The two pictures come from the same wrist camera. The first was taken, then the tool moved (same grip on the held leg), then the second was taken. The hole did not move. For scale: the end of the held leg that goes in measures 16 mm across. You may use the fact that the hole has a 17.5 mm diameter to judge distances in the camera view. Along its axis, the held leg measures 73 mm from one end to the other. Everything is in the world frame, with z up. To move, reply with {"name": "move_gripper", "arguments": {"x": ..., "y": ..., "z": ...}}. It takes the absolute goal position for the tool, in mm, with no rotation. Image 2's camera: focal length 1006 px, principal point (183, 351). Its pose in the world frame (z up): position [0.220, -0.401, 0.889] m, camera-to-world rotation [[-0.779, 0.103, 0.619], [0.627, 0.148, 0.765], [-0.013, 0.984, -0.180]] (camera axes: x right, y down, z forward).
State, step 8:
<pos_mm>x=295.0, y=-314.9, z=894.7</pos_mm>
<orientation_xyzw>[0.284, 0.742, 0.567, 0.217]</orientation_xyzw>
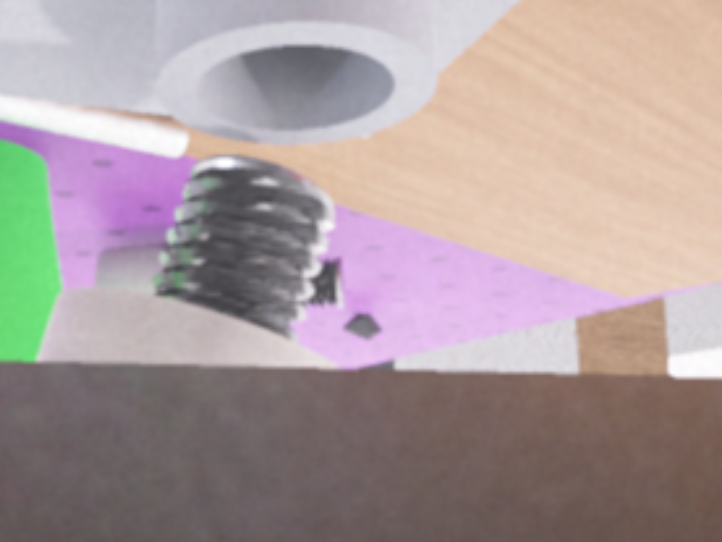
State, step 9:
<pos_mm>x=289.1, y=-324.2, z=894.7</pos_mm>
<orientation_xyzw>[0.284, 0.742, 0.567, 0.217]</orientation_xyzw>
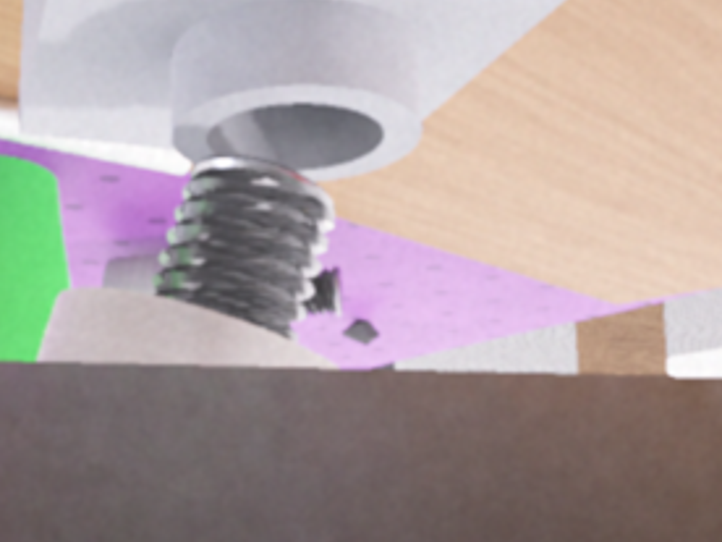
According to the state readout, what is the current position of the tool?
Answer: x=289.1, y=-324.2, z=894.7
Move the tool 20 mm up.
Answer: {"name": "move_gripper", "arguments": {"x": 289.1, "y": -324.2, "z": 914.7}}
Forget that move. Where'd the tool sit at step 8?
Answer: x=295.0, y=-314.9, z=894.7
